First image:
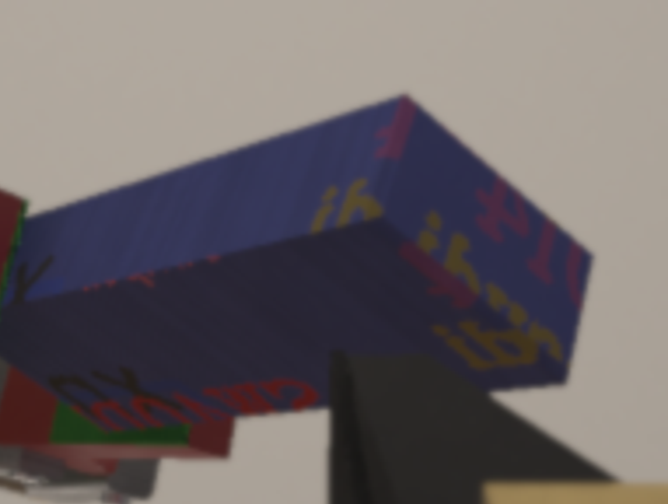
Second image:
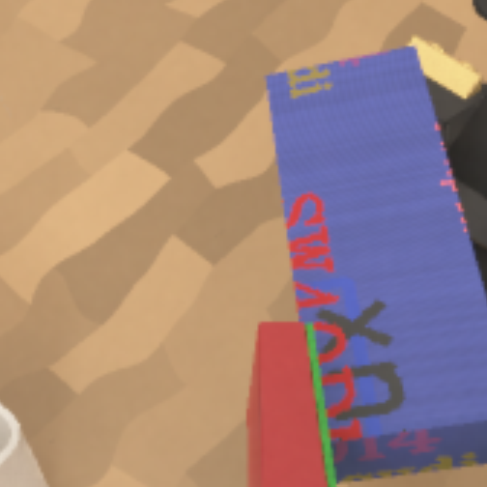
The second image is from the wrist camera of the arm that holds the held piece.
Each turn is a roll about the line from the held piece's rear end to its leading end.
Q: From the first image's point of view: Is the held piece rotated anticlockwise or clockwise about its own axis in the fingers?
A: Clockwise
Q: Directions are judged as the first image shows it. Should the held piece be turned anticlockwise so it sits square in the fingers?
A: Yes
